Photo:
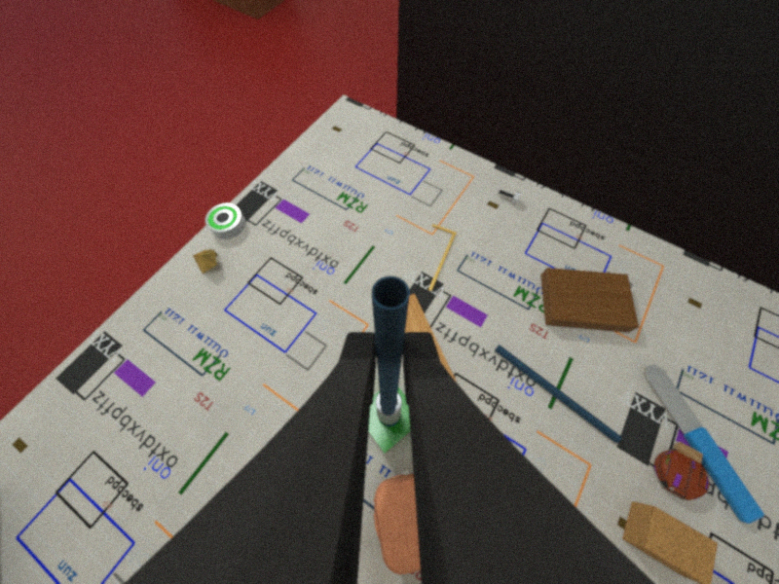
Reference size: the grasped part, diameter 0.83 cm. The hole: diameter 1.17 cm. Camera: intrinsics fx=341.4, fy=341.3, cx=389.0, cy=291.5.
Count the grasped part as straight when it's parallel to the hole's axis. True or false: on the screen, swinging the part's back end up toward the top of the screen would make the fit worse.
True

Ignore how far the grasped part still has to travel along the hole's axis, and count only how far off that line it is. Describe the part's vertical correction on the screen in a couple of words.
Move it up
